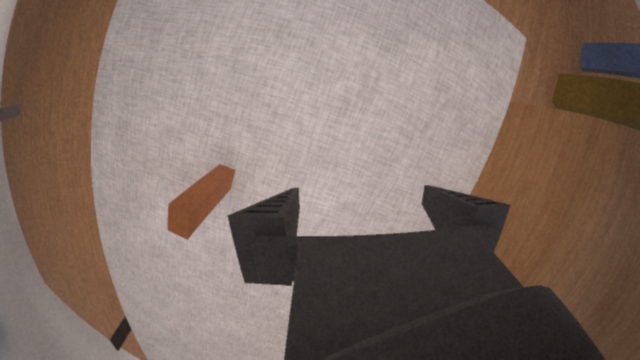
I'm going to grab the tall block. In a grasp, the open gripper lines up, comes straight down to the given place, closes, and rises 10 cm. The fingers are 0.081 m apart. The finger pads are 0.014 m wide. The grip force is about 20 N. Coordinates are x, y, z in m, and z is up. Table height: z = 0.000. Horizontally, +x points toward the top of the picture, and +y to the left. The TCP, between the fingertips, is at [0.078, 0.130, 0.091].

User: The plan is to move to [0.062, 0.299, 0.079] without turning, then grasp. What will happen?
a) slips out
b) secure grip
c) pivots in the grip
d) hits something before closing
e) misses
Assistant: d

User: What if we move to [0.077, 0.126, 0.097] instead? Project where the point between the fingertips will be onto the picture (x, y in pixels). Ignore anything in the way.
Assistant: [371, 202]
